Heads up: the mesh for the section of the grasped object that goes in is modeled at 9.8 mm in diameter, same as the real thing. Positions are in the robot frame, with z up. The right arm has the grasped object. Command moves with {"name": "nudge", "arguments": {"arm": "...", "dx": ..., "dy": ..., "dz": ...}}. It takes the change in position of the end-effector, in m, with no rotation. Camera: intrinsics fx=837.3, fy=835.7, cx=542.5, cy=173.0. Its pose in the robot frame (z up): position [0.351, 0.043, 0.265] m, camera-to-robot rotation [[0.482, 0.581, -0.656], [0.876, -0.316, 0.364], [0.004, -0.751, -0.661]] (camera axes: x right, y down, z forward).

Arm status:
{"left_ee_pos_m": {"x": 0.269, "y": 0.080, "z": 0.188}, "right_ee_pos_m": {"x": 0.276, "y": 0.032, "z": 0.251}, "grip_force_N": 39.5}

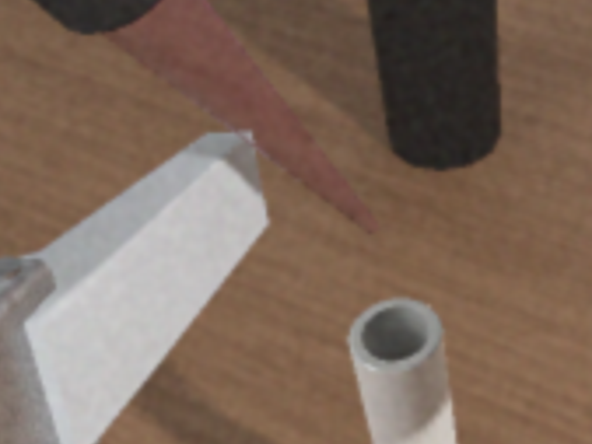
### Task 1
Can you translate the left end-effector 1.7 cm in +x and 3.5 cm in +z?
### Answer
{"name": "nudge", "arguments": {"arm": "left", "dx": 0.017, "dy": 0.000, "dz": 0.035}}
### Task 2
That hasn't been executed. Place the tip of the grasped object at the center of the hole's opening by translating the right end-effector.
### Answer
{"name": "nudge", "arguments": {"arm": "right", "dx": 0.001, "dy": 0.000, "dz": -0.023}}
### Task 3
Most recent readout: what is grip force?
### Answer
39.5 N
